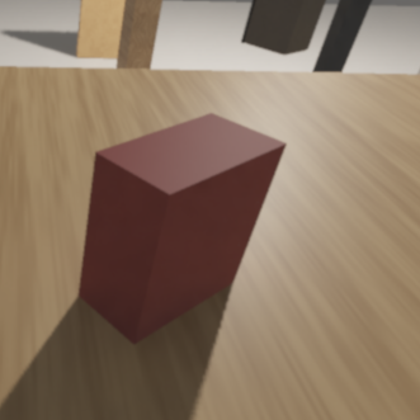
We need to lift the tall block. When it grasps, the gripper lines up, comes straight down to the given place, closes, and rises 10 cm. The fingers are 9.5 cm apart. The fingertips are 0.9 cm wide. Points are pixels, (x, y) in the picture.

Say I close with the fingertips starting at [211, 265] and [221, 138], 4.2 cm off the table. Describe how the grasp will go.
It slips out as the fingers close.
